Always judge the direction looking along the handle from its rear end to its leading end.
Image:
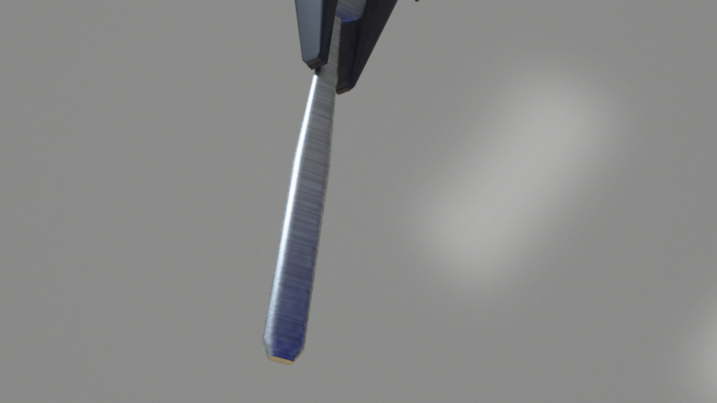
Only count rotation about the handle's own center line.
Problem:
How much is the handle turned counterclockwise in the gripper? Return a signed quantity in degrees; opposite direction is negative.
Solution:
-30

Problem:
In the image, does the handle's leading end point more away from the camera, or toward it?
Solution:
Toward
